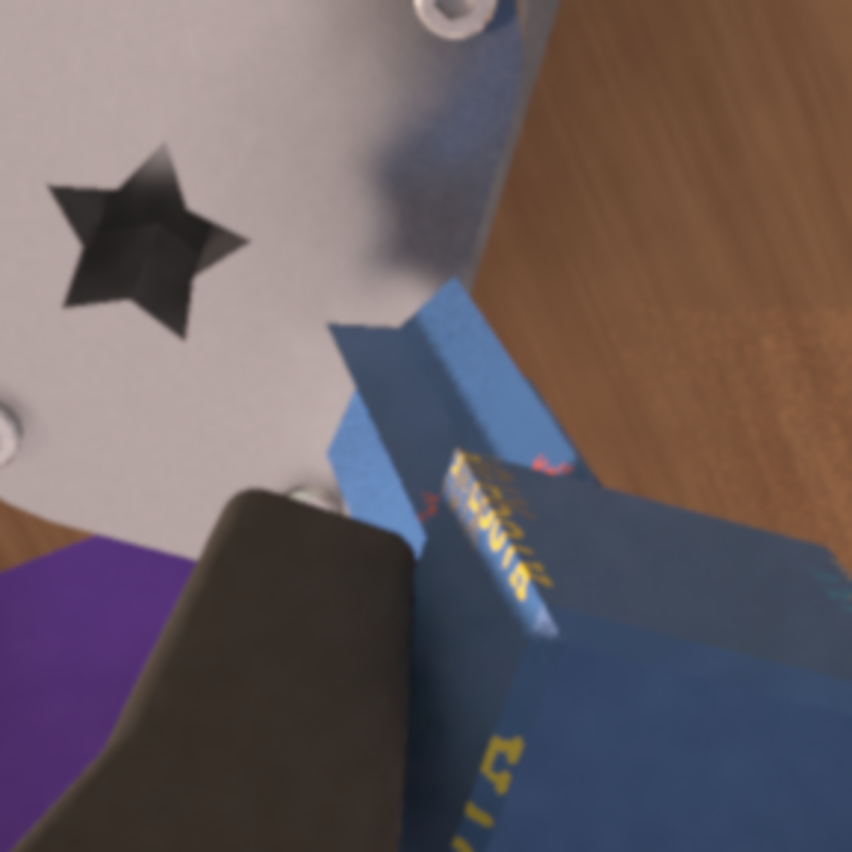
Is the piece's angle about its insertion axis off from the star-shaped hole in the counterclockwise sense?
No.
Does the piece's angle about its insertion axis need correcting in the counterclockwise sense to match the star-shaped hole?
Yes.
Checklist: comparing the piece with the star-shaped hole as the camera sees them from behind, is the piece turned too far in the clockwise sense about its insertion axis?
Yes
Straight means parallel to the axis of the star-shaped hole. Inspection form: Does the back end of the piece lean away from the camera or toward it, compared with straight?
The back end leans 9° toward the camera.
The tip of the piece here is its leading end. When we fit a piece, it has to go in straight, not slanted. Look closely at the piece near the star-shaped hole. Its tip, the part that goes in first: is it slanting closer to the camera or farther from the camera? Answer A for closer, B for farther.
B
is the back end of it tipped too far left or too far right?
right
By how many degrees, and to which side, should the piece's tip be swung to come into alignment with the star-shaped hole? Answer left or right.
10 degrees, right
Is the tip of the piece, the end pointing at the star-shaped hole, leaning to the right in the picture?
No
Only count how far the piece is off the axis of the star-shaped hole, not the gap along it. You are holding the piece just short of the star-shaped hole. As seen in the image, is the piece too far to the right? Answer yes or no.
Yes
